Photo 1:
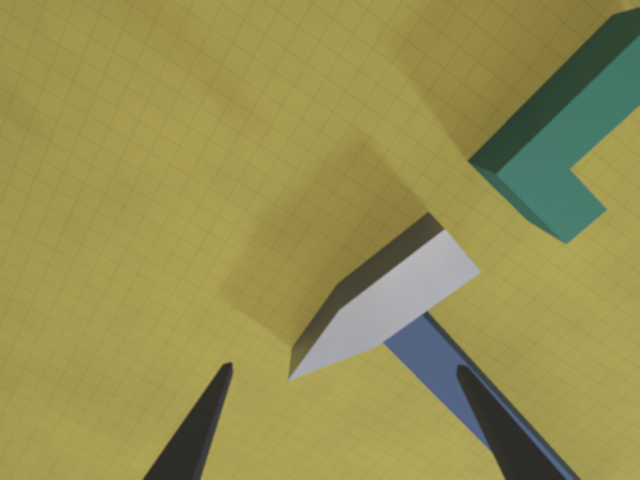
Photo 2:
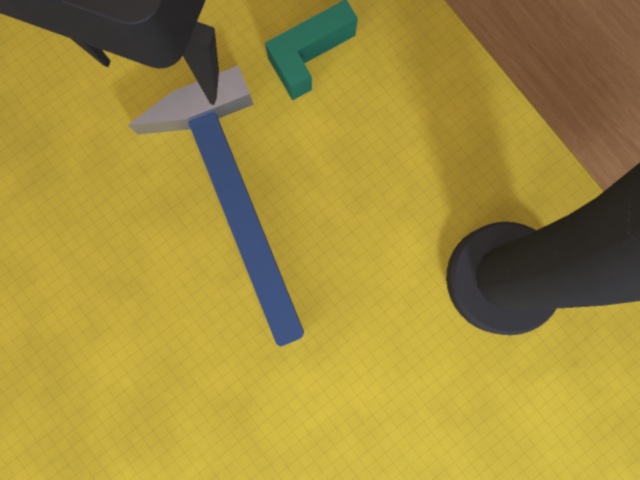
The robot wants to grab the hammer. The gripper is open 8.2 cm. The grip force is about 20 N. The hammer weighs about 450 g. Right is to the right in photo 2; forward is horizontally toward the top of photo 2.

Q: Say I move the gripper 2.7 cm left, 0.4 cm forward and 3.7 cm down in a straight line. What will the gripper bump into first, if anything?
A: The hammer
